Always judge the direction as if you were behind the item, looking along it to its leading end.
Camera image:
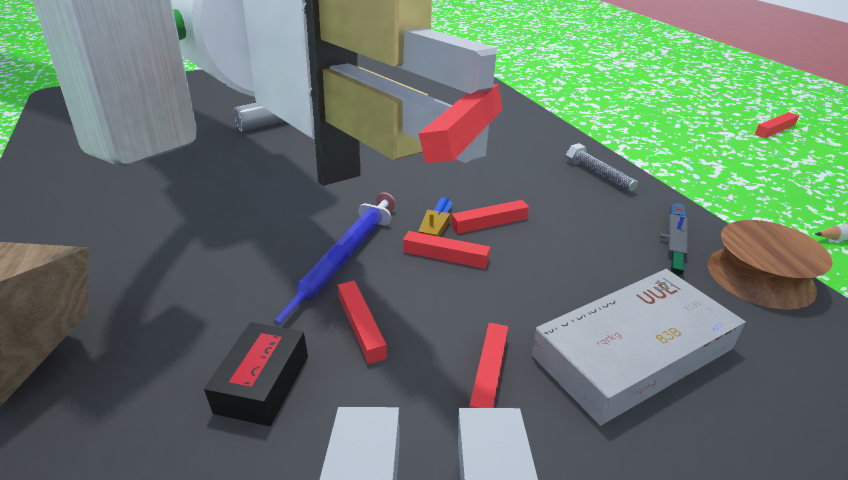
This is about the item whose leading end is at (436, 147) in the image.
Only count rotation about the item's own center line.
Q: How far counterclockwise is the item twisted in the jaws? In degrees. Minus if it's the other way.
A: -17
